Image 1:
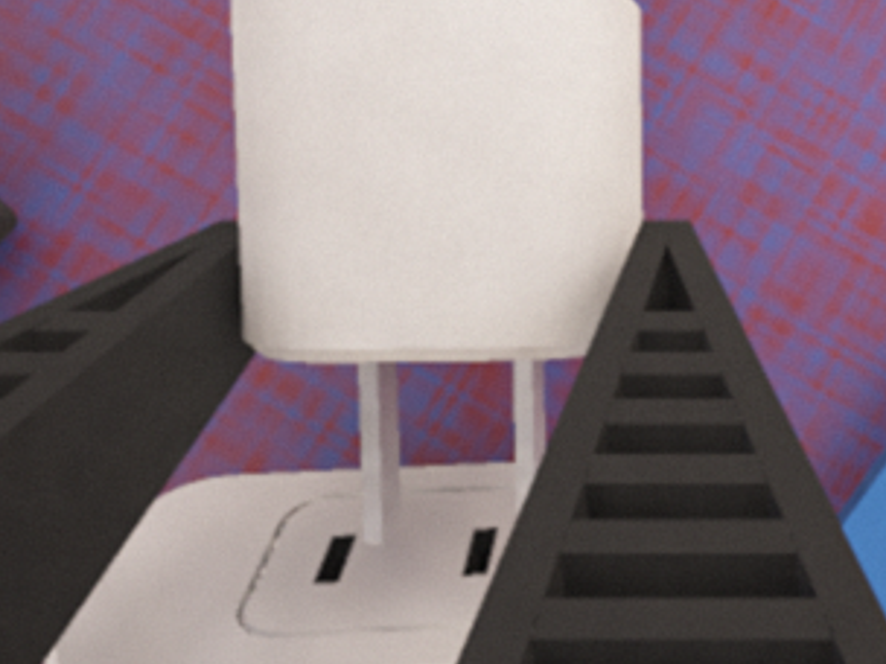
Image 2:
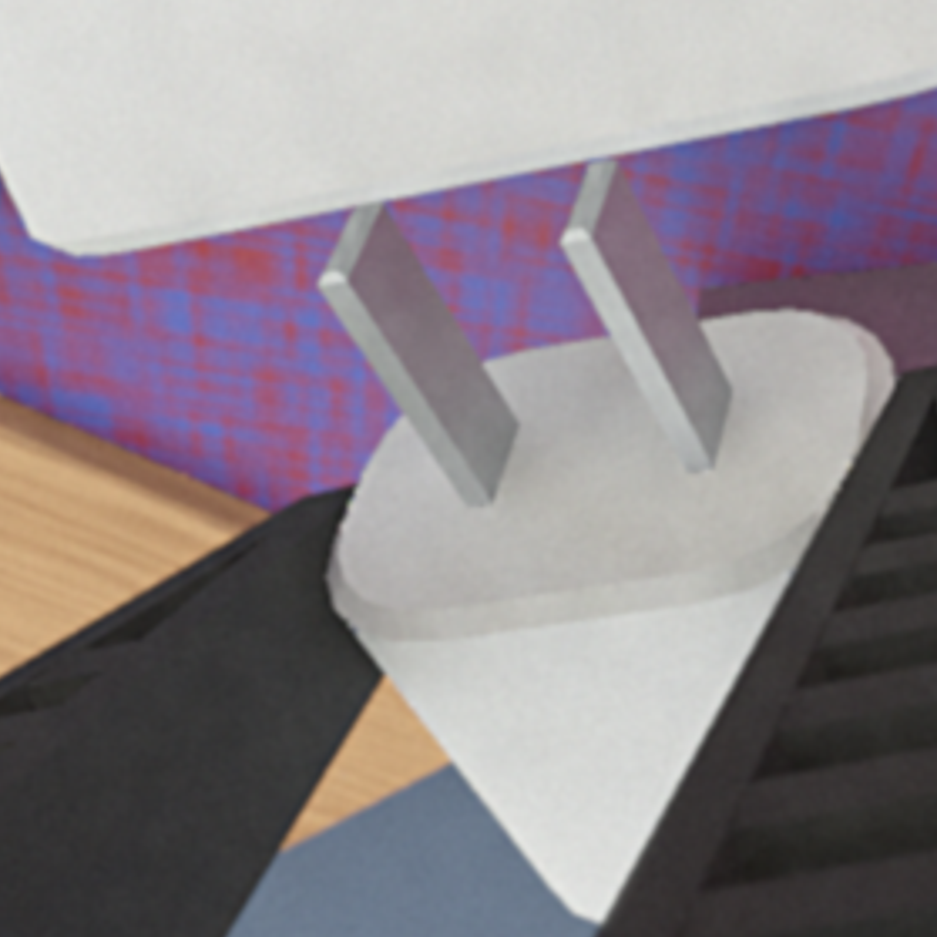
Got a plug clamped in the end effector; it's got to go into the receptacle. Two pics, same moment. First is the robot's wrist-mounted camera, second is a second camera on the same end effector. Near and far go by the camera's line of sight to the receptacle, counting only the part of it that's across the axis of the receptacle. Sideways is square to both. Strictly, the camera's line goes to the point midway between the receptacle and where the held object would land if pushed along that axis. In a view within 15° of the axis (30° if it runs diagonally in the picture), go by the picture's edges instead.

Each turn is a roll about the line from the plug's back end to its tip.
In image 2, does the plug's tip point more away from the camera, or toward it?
toward
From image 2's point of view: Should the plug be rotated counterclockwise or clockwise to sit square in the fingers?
counterclockwise
